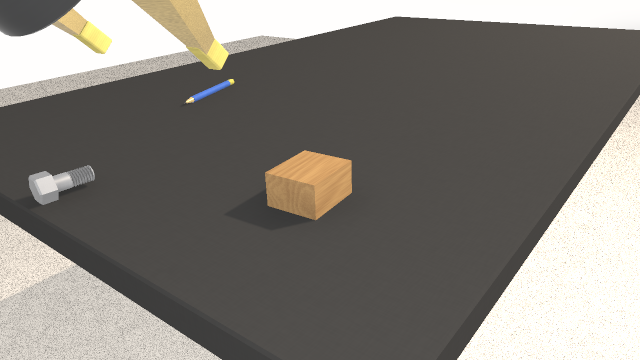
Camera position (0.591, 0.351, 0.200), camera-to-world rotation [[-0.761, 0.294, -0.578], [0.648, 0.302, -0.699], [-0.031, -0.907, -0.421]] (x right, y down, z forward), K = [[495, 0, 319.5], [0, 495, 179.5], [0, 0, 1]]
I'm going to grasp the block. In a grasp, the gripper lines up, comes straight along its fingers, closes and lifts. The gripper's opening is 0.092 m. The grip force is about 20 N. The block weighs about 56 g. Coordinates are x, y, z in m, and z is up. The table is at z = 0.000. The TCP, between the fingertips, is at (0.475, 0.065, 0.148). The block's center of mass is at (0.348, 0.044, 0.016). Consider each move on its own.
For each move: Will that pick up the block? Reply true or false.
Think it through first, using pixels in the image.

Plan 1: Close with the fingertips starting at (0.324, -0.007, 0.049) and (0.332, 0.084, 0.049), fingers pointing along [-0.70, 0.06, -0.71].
Open fingertips: (294, 126) and (355, 155)
Their height above the table: 0.049 m
Way in: clear.
Between the pads: nothing. They close 0.021 m to the side of it.
Answer: false

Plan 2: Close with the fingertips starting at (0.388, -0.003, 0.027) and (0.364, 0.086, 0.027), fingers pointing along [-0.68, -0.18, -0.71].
Open fingertips: (241, 169) and (328, 193)
Their height above the table: 0.027 m
Way in: clear.
The fingers overlap it by 0.006 m from their tips.
Width at the pads: 0.050 m
Once gripped, the pads press on it head-on.
Weight: about 56 g
Center of mass: (309, 183)
The pads can hold that.
Answer: true

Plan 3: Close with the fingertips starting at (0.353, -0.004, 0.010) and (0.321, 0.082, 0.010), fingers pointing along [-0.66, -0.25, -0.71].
Open fingertips: (274, 174) and (363, 193)
Their height above the table: 0.010 m
Way in: clear.
The fingers overlap it by 0.035 m from their tips.
Width at the pads: 0.051 m
Once gripped, the pads press on it head-on.
Weight: about 56 g
Center of mass: (309, 183)
The pads can hold that.
Answer: true

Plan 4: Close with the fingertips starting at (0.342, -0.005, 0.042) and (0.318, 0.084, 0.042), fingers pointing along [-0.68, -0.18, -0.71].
Open fingertips: (280, 139) and (367, 158)
Their height above the table: 0.042 m
Way in: clear.
Between the pads: nothing. They close 0.011 m to the side of it.
Answer: false

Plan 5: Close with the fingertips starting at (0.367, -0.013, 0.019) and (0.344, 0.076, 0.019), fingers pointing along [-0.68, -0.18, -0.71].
Open fingertips: (255, 167) and (338, 189)
Their height above the table: 0.019 m
Way in: clear.
The fingers overlap it by 0.022 m from their tips.
Width at the pads: 0.050 m
Once gripped, the pads press on it head-on.
Weight: about 56 g
Center of mass: (309, 183)
The pads can hold that.
Answer: true

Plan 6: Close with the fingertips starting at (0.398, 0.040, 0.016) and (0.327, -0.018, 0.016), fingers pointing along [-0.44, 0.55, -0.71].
Open fingertips: (260, 199) and (287, 157)
Their height above the table: 0.016 m
Way in: clear.
The fingers overlap it by 0.004 m from their tips.
They only catch its edge, so the first finger pushes it aside.
Answer: false
